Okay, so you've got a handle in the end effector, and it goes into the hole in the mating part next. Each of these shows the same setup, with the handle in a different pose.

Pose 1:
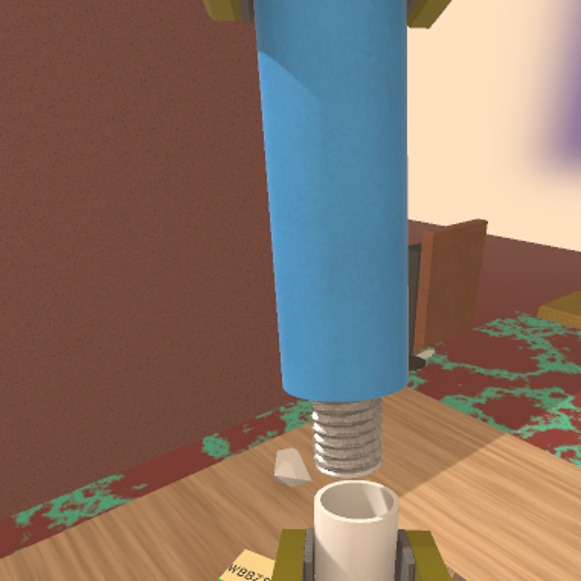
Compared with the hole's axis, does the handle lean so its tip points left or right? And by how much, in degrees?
4° right

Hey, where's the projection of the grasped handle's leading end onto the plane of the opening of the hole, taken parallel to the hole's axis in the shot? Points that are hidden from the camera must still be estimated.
(347, 499)

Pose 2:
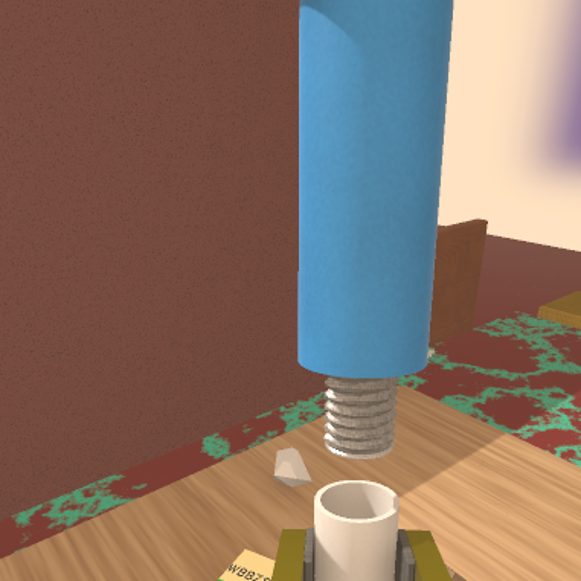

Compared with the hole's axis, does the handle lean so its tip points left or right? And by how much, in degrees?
0°

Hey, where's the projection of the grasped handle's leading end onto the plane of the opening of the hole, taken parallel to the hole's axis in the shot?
(356, 499)

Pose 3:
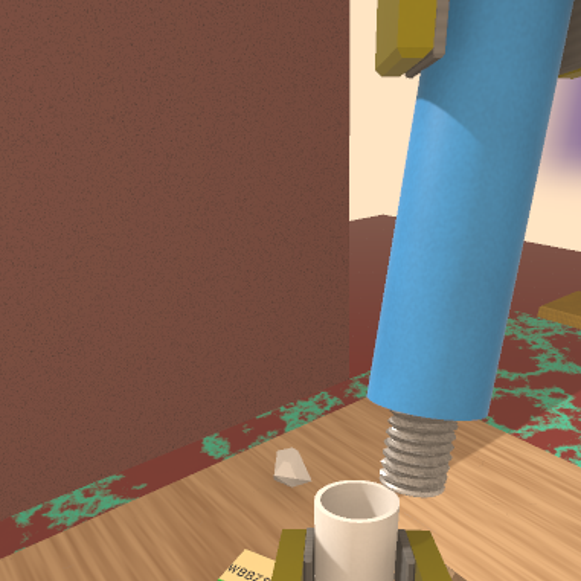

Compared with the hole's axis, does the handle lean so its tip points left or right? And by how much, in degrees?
5° left

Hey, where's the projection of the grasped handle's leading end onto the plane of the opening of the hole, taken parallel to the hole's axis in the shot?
(410, 498)

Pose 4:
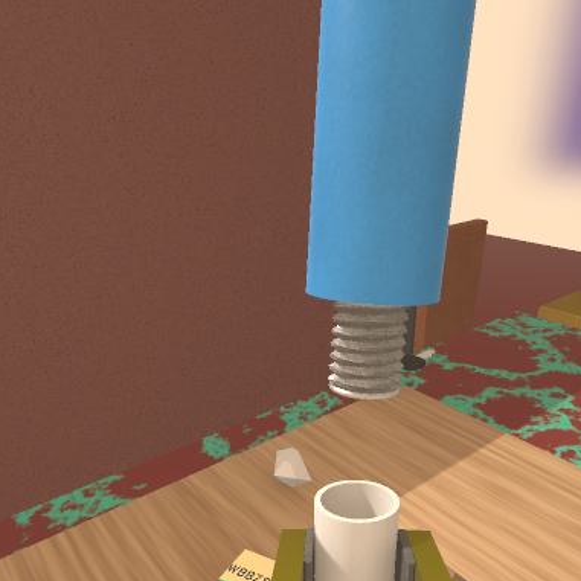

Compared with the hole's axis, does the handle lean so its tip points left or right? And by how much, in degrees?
3° left

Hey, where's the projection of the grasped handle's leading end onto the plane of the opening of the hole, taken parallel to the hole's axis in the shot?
(359, 496)

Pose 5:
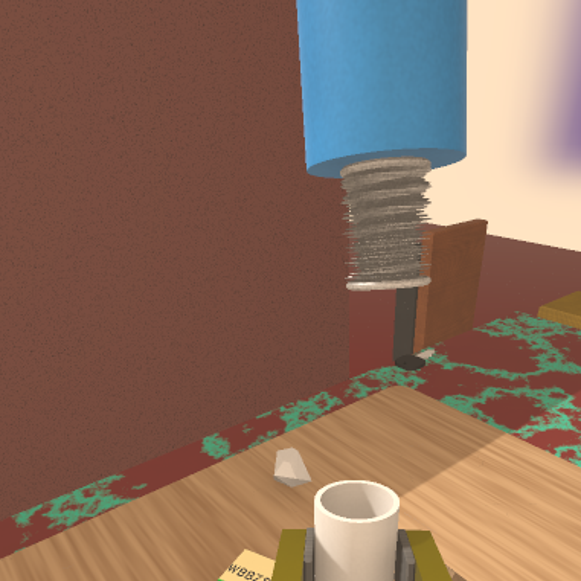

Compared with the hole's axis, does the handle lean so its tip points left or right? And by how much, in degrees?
5° right

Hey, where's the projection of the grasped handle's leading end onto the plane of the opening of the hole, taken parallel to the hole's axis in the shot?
(375, 515)

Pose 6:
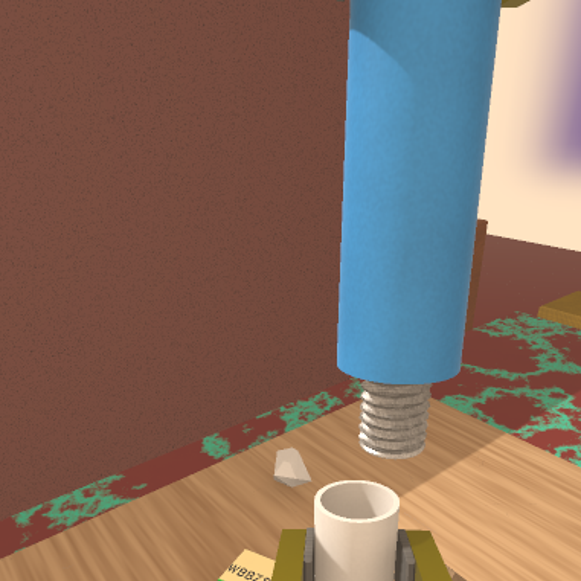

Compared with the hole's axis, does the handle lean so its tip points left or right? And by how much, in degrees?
0°

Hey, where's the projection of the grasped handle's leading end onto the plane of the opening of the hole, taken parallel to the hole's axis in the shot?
(388, 489)

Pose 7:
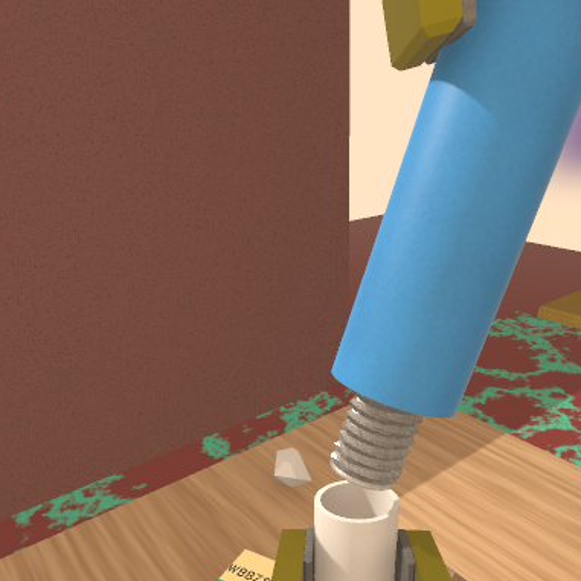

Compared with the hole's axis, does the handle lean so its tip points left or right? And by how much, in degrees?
16° left

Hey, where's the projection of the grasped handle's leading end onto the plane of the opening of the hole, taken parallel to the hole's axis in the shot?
(361, 511)

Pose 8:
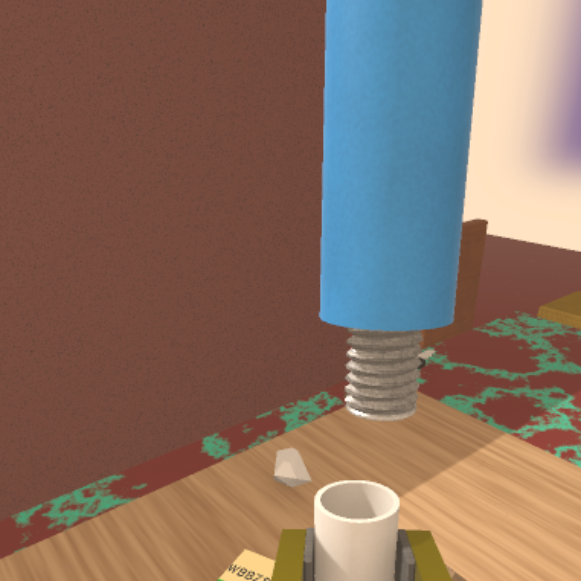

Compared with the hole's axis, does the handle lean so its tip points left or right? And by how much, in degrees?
0°

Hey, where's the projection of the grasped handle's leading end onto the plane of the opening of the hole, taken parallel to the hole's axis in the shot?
(375, 499)
